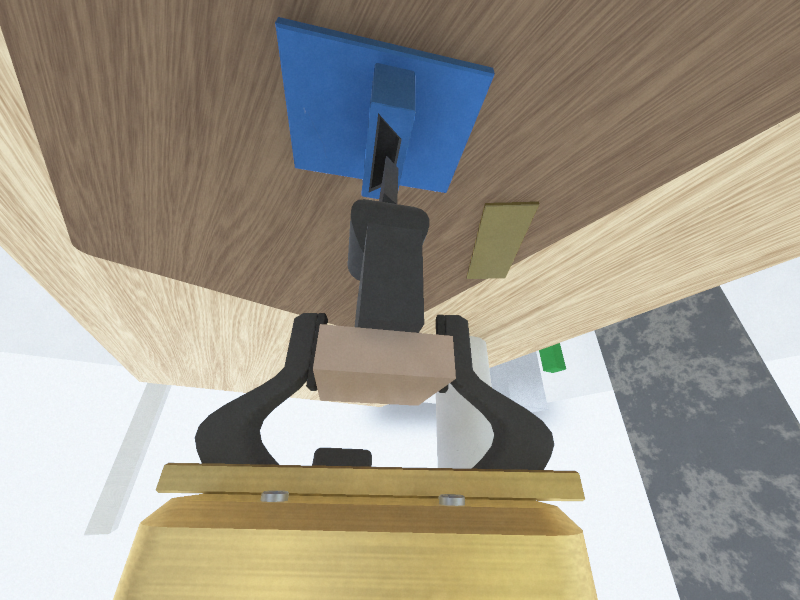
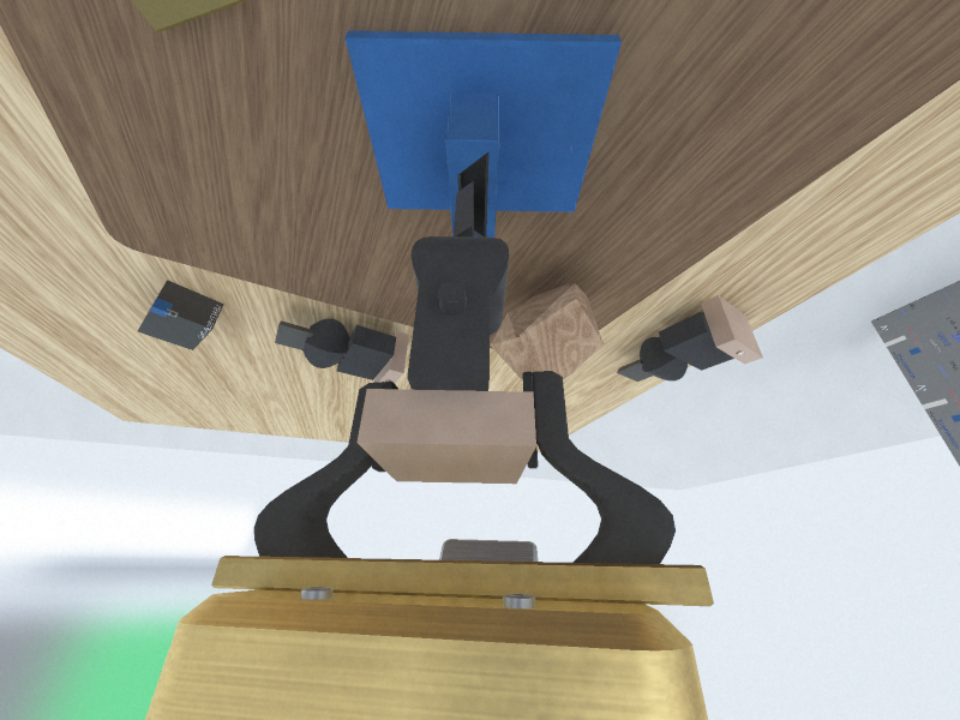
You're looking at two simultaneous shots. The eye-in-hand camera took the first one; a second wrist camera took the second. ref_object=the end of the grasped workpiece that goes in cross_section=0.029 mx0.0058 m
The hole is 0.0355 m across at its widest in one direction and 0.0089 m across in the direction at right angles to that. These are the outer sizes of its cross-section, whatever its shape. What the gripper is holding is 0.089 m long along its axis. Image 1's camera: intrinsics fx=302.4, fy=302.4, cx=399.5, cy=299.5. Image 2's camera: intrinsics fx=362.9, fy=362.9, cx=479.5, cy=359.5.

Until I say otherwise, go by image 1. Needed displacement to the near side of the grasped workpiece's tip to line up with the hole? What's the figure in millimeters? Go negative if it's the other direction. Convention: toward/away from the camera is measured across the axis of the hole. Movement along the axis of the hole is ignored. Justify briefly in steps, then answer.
Image 1: tip at (387, 184), hole at (384, 160)
Image 2: tip at (466, 215), hole at (473, 202)
Let g be the gap along the axis, d the offset away from image 1's camera, and s the offset to the right in image 1
s ≈ 1.9 mm
In image 1 it looks 9.6 mm out along the axis: 0.59 g + 0.8 d - 0.01 s = 9.6
In image 2 it looks 4.6 mm out along the axis: 0.61 g - 0.78 d + 0.11 s = 4.6
Solving: g = 11.6 mm, d = 3.5 mm
So: 3.5
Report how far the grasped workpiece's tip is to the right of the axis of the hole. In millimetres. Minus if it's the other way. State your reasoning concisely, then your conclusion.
Tip at (387, 184), hole at (384, 160)
Gap along the axis ≈ 11.6 mm
Pushed straight in, it lands at (388, 167)
Its miss has a component of 4.3 px right
Scale that way ≈ 2.22 px/mm
Offset = 4.3 / 2.22 = 1.9 mm
So: 1.9
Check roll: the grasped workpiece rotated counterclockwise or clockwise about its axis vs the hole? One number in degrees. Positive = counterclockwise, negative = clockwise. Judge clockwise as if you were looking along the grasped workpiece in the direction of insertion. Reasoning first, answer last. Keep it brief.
Across its tip, its midline runs from (381, 183) to (394, 185)
Matched to the hole, that would run from (381, 183) to (394, 185)
So it's rolled about 0°
So: 0
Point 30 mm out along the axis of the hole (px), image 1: (381, 209)
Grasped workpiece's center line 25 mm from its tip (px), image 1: (385, 228)
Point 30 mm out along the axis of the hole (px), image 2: (470, 260)
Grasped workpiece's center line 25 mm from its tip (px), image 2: (463, 268)
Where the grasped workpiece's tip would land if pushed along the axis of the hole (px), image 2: (467, 194)
